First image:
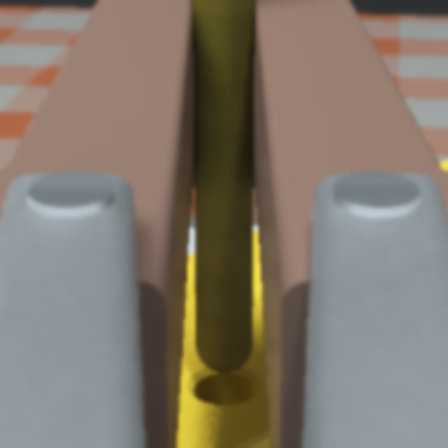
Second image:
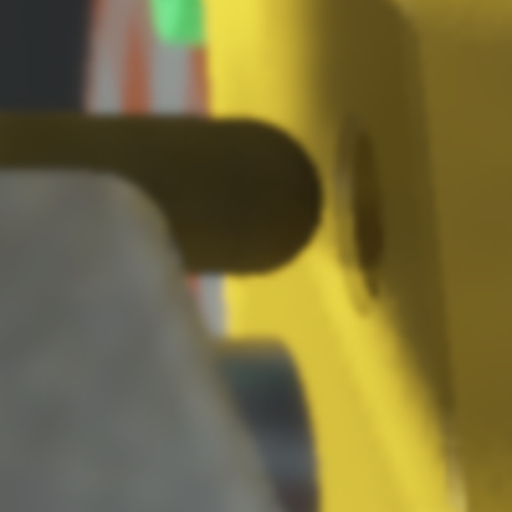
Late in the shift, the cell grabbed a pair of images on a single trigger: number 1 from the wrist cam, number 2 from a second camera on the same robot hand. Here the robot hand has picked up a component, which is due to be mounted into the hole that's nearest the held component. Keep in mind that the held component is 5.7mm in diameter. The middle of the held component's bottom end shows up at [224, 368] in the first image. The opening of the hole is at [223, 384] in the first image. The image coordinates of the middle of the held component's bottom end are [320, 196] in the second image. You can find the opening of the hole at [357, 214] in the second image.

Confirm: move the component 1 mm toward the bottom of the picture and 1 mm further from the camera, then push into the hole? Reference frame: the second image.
Not yet. That move goes the wrong way. Tilt the component's back end 3° further from the camera, pivoting on its tip. Move the component 1 mm toward the bottom of the picture and 1 mm nearer to the camera. Then guide it straight in.
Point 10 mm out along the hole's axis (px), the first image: [222, 287]
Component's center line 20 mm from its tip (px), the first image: [224, 175]
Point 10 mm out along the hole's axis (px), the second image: [78, 208]
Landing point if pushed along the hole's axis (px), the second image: [349, 197]
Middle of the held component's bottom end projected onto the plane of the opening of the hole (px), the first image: [224, 378]
